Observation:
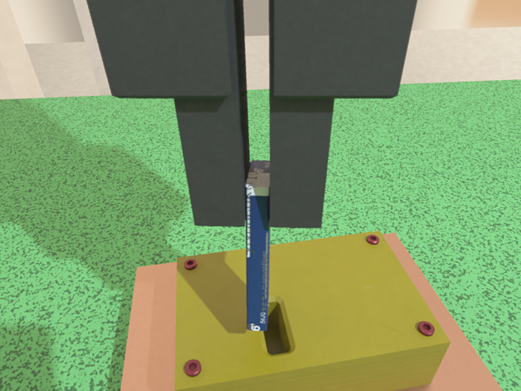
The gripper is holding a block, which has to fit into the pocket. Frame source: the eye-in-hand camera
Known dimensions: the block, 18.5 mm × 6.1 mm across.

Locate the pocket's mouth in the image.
(273, 324)

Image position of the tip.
(258, 309)

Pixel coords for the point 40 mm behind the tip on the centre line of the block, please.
(259, 195)

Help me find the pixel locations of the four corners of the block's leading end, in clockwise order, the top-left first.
(250, 289), (269, 290), (267, 331), (246, 330)

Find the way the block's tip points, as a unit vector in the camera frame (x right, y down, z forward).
[-0.01, 0.90, 0.43]

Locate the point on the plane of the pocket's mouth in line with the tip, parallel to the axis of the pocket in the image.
(259, 326)

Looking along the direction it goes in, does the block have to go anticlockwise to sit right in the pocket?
Yes

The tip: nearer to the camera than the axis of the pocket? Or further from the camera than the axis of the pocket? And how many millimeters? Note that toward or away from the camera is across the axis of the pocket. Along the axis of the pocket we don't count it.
nearer, 0.9 mm

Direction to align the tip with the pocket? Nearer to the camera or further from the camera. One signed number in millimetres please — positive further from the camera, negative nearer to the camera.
0.9

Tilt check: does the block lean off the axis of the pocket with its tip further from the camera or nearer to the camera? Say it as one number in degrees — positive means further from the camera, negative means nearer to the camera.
-11

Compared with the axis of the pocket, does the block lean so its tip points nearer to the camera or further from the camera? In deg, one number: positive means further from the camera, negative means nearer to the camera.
-11

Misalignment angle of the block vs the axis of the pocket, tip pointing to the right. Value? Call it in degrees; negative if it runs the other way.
-2

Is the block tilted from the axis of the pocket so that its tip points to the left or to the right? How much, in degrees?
left, 2 degrees
